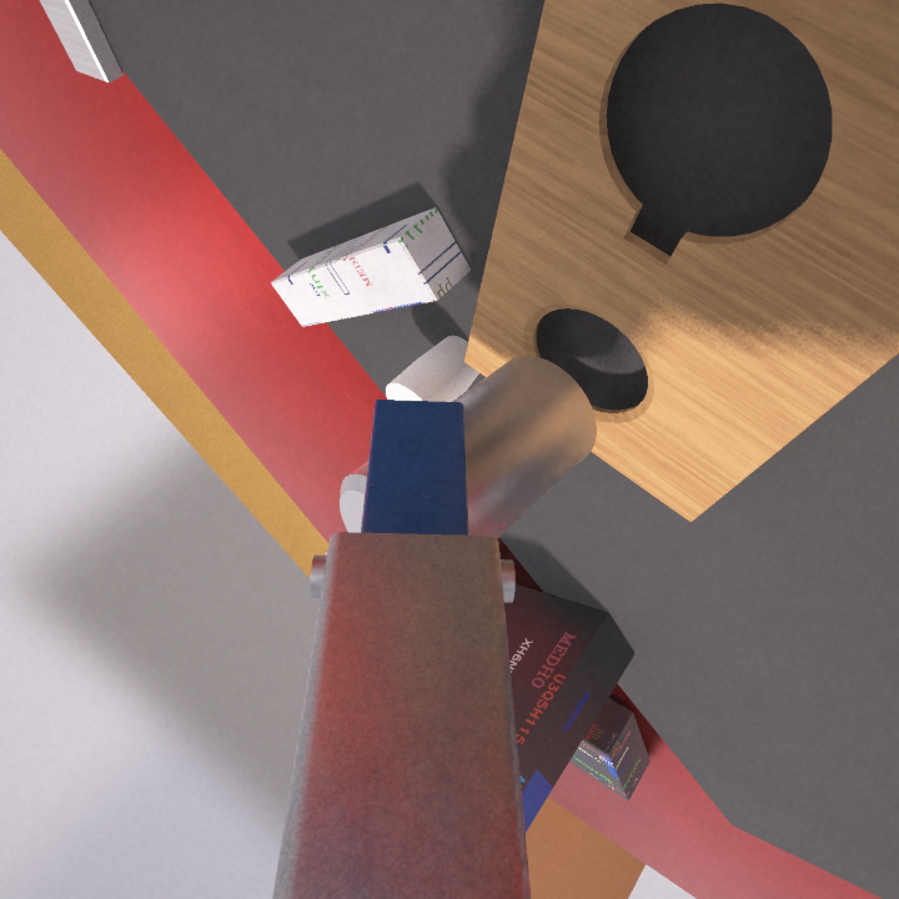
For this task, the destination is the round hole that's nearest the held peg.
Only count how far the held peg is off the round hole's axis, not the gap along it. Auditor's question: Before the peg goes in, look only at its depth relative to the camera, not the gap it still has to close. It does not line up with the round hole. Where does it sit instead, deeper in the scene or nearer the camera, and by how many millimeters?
Deeper in the scene, 6 mm
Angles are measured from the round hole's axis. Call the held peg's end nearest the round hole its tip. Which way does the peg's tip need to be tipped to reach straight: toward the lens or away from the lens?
Toward the lens, by 8°.
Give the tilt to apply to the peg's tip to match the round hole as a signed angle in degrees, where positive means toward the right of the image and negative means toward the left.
-8°
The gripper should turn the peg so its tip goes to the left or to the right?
So the tip goes to the left.
